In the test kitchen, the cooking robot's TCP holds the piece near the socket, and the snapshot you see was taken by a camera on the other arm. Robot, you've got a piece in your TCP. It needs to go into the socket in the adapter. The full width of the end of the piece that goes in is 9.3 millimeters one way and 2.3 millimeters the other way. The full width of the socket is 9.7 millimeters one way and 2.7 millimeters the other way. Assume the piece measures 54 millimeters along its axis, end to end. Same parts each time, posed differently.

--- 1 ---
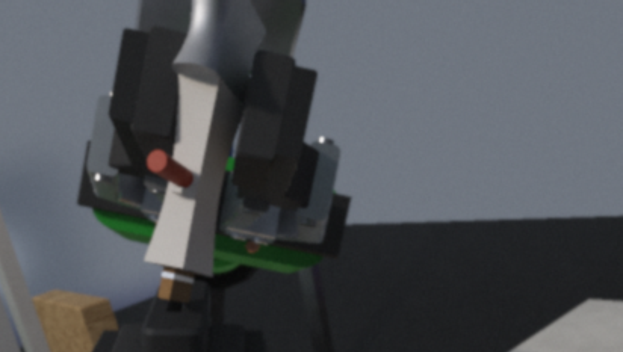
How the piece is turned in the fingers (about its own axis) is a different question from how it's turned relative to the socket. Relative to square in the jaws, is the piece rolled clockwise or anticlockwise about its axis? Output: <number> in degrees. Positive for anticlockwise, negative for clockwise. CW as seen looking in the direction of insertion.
-20
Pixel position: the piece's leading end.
x=173, y=300
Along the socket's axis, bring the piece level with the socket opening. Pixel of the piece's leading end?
x=174, y=309

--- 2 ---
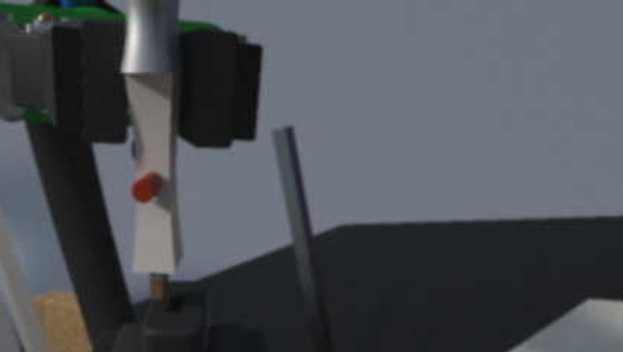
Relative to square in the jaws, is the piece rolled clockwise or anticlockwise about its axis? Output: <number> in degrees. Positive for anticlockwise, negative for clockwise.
-17
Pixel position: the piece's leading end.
x=160, y=292
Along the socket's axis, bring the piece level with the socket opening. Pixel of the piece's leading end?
x=160, y=301

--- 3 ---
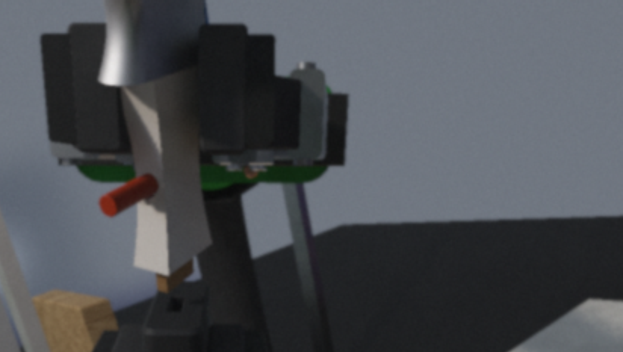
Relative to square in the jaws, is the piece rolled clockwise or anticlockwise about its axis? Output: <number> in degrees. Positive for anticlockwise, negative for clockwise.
-30
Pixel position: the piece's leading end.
x=176, y=281
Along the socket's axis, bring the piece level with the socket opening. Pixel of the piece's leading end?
x=176, y=300

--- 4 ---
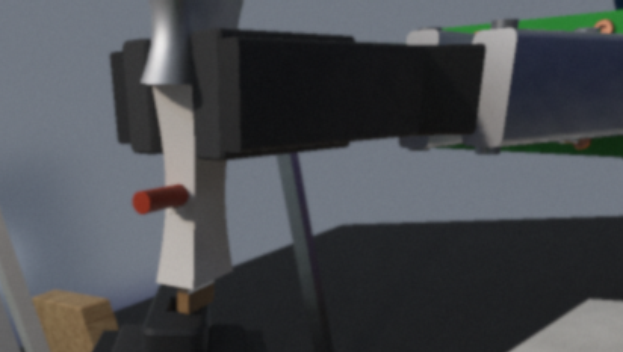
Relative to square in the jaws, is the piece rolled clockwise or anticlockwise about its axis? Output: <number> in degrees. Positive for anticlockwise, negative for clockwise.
21
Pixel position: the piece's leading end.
x=196, y=306
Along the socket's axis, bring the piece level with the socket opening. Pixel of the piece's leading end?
x=196, y=307

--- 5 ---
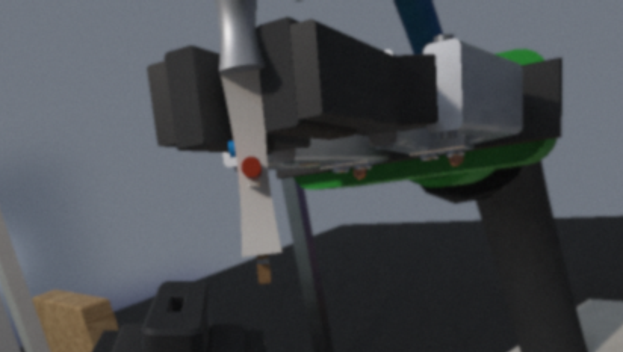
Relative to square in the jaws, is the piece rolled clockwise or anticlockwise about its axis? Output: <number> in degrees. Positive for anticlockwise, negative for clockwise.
26
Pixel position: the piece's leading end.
x=265, y=280
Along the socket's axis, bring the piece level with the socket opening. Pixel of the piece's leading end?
x=265, y=291

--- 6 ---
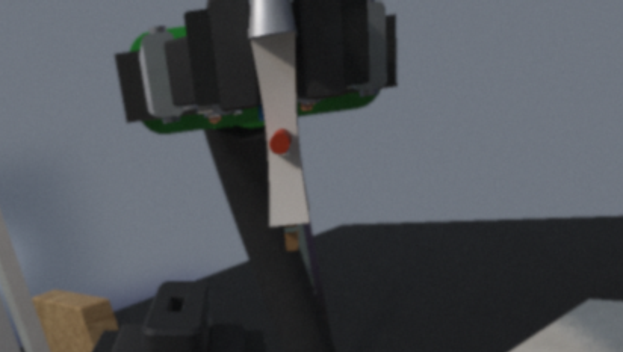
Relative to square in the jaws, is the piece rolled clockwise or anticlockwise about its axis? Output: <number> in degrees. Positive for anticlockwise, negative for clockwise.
-7
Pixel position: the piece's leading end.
x=293, y=245
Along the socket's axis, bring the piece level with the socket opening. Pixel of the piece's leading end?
x=291, y=285

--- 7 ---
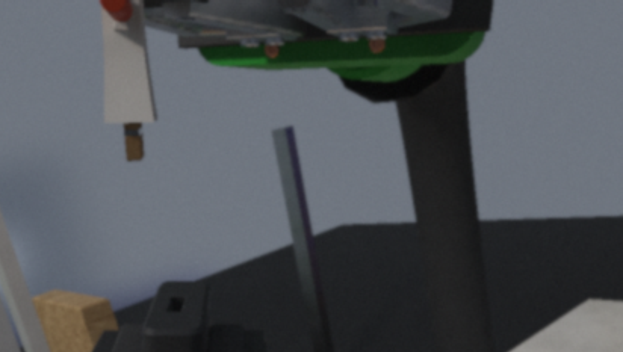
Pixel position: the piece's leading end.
x=135, y=158
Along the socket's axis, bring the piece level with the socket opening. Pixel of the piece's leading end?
x=145, y=312

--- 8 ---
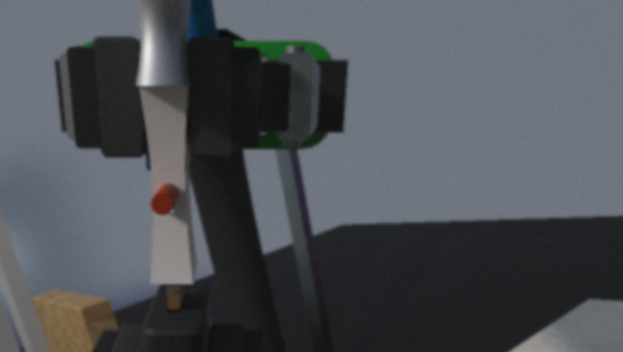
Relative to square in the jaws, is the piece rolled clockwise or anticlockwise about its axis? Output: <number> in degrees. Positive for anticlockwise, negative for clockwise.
0
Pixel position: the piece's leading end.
x=176, y=302
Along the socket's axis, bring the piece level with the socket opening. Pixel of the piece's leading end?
x=176, y=303
